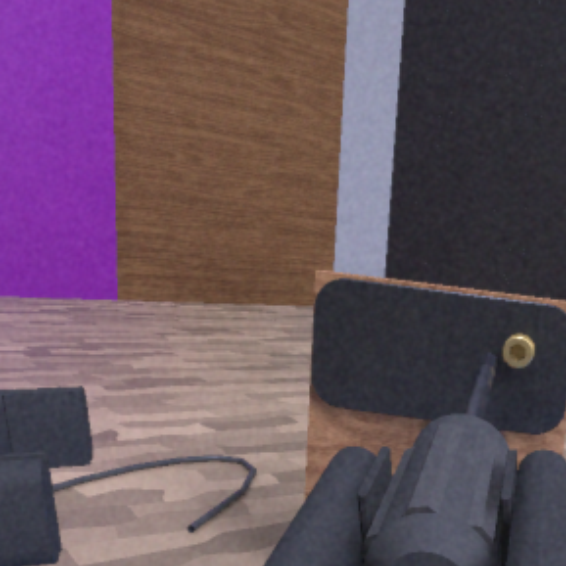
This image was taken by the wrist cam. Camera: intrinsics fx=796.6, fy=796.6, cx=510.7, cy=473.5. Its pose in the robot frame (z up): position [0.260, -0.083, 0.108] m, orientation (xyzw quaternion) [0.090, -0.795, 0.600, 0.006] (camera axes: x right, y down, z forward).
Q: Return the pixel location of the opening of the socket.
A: [517, 352]
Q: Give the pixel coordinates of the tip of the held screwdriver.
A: [488, 360]
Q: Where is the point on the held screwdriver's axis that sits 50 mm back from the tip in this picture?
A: [468, 436]
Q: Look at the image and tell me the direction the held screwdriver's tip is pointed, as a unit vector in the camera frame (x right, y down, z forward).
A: [0.06, -0.42, 0.91]
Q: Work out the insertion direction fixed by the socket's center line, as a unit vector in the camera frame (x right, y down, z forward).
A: [0.09, -0.27, 0.96]
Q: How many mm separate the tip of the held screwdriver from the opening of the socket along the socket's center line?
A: Unclear from nearly end-on: about 5 to 27 mm. A look from the side would settle it.
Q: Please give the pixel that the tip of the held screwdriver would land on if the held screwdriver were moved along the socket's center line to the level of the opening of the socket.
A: [493, 355]
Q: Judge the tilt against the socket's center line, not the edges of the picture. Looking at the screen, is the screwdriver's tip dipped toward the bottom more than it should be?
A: No
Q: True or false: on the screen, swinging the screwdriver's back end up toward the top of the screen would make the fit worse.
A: False
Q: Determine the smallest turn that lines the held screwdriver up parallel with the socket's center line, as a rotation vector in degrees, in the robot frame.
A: [9, 0, -3]
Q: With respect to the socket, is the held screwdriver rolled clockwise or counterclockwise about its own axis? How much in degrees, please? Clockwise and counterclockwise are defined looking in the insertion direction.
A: Can't tell exactly from this view: probably between 10° clockwise and 18° counterclockwise. A closer look or another angle would help.
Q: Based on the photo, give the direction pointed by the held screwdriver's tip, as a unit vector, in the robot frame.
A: [0.10, -0.98, 0.15]
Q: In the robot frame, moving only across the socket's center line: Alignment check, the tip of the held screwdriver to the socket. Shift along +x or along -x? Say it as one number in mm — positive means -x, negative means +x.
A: 6.2
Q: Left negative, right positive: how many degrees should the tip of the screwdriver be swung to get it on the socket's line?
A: 2°
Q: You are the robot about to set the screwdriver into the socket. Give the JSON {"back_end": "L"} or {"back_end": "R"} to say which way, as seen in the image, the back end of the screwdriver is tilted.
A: {"back_end": "R"}
